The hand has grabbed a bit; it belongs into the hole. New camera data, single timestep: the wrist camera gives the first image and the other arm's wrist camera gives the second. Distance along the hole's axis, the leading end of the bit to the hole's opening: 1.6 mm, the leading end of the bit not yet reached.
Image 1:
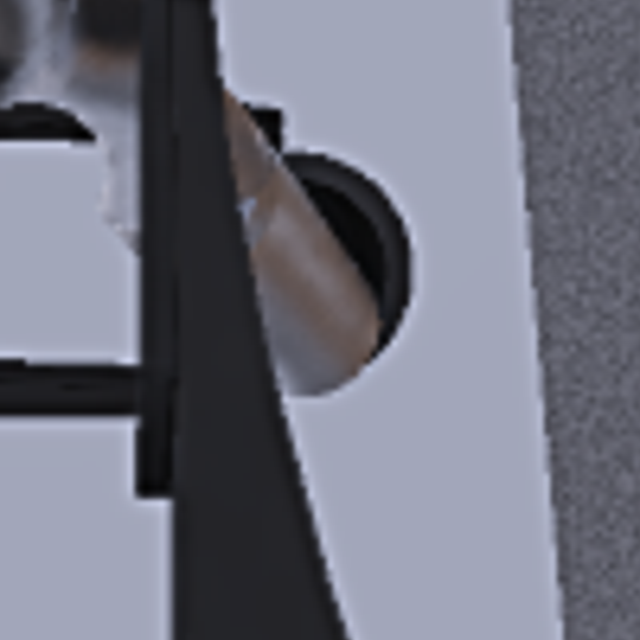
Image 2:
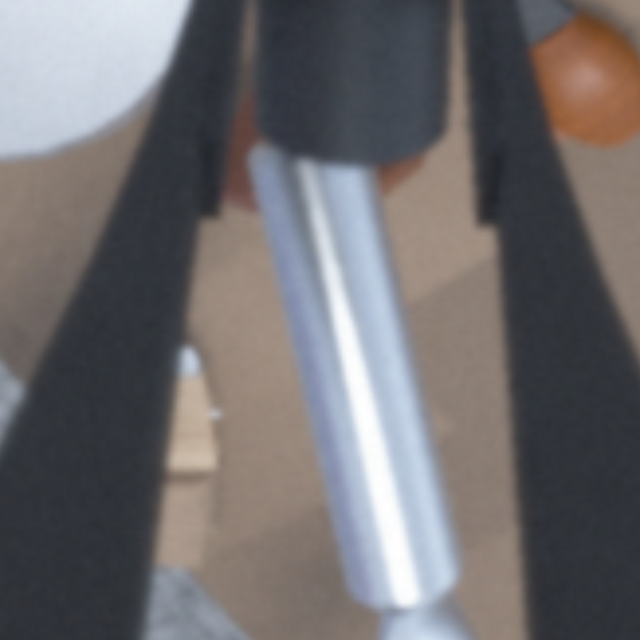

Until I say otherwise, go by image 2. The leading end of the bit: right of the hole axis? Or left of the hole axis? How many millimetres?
left, 4 mm
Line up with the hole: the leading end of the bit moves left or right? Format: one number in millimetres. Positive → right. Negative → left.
4
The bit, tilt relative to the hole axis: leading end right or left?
left
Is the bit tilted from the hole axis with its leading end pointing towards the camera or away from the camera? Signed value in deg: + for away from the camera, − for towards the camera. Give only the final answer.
15
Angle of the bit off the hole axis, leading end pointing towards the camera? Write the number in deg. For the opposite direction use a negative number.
-15
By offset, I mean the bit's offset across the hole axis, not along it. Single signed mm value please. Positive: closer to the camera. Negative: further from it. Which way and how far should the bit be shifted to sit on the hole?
1
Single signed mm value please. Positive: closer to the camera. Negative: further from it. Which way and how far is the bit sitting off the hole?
-1
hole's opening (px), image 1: (296, 269)
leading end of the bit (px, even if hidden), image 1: (308, 326)
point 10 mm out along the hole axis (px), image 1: (307, 275)
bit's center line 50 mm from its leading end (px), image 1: (156, 143)
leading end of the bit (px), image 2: (305, 133)
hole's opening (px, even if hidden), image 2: (350, 122)
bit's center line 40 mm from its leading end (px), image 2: (406, 574)
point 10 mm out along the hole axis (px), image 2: (348, 225)
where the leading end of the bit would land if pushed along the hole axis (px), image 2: (305, 116)
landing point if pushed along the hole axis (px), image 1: (306, 325)
